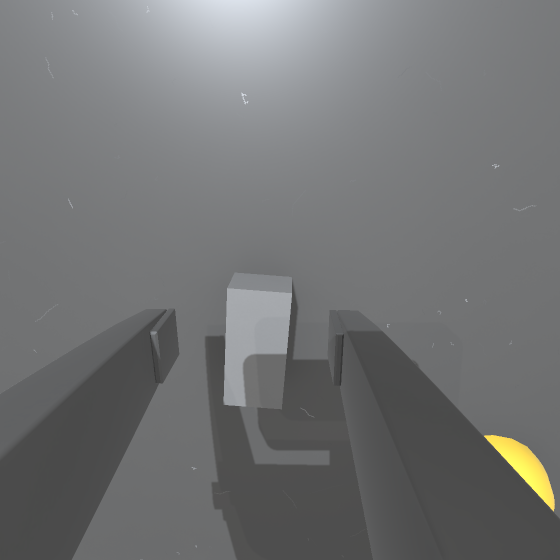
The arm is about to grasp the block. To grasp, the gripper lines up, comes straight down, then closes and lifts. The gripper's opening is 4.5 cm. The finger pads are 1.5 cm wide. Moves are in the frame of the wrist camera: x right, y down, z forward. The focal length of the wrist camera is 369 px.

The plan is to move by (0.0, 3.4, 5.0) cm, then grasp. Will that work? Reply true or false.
true

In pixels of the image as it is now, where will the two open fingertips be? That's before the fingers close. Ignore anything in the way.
(208, 395) and (312, 396)

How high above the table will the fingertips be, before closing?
0.7 cm
